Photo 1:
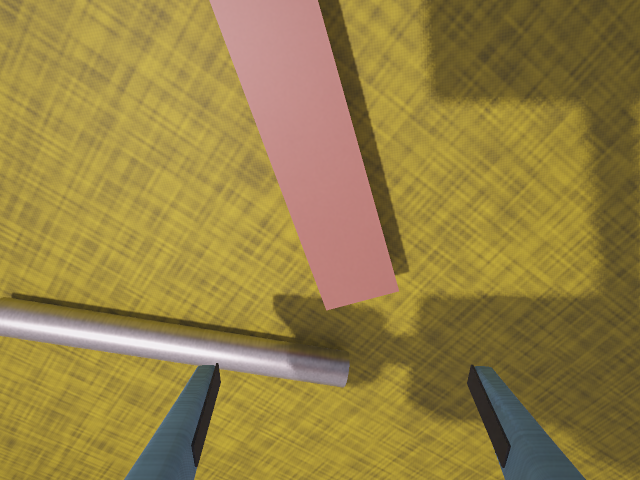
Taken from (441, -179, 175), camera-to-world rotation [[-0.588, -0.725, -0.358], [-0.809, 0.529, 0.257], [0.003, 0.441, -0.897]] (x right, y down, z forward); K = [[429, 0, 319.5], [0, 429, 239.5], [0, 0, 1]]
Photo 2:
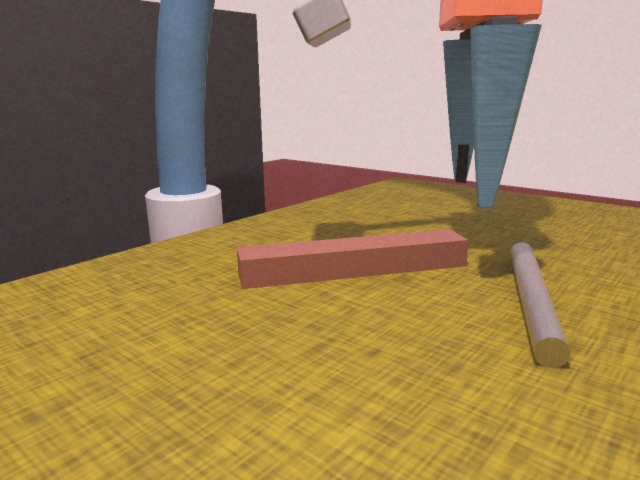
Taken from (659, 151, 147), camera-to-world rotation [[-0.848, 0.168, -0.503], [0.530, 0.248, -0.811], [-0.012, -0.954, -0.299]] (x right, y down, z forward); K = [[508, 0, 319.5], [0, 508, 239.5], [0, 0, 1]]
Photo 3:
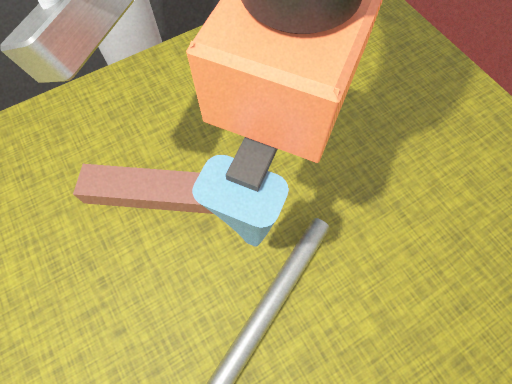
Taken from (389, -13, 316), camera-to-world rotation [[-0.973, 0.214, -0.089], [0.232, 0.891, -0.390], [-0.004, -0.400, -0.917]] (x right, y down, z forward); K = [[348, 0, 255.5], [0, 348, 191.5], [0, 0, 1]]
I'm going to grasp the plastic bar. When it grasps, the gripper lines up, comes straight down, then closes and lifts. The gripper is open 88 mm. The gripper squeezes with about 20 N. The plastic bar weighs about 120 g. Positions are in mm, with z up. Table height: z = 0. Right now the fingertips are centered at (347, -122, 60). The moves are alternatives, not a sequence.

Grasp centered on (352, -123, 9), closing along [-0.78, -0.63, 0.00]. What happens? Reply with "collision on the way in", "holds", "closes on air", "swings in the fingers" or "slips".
slips

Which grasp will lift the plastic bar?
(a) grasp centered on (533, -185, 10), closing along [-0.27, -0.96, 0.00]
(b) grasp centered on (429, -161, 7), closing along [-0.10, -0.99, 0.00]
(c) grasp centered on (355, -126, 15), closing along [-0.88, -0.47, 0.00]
(b)

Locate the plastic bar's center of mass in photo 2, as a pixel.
(354, 256)
